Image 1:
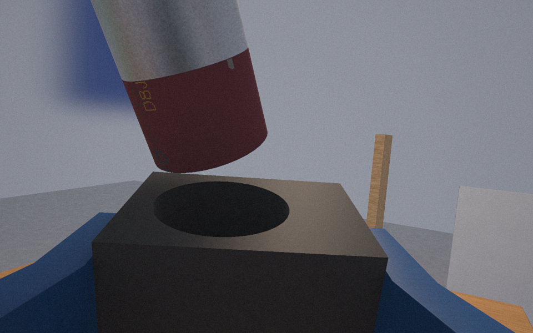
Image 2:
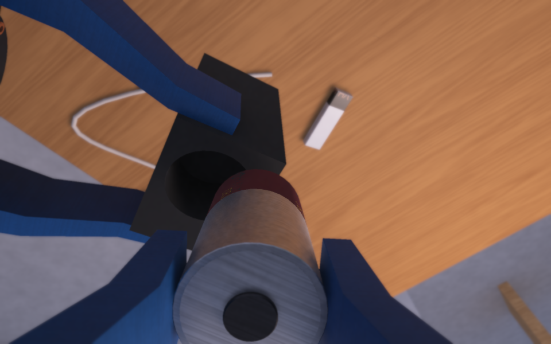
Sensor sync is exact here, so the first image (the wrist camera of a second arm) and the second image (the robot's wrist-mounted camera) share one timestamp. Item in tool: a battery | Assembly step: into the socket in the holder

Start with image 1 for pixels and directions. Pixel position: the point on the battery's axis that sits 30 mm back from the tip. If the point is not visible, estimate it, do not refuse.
(178, 37)
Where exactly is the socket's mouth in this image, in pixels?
(222, 204)
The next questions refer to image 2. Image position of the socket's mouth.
(208, 188)
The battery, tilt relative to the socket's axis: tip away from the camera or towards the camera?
Away
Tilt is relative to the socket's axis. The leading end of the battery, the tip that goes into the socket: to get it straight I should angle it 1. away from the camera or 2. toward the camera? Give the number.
2
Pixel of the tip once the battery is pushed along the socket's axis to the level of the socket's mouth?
(256, 195)
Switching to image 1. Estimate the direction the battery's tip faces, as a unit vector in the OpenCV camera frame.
[0.21, 0.87, 0.44]
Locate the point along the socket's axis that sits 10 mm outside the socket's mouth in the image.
(224, 166)
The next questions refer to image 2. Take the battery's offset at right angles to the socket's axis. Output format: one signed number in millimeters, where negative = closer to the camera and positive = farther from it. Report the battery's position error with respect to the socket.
1.2
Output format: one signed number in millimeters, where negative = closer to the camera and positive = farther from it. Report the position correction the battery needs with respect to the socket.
-1.2
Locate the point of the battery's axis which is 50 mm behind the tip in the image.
(252, 286)
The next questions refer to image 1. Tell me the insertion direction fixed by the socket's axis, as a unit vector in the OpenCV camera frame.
[-0.08, 0.95, 0.30]
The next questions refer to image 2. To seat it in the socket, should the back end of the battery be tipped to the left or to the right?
right
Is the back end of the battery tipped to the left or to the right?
left
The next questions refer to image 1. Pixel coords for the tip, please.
(211, 145)
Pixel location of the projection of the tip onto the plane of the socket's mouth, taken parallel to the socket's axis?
(210, 179)
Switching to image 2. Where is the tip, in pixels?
(256, 212)
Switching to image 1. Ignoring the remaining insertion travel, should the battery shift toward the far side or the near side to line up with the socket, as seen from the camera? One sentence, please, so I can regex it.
It should shift toward the near side.
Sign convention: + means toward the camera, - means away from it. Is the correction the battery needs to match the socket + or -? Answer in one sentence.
The correction is +.
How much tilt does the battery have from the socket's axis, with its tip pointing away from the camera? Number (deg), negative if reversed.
8
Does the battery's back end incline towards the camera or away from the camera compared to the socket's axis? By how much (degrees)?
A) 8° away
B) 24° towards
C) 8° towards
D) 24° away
C
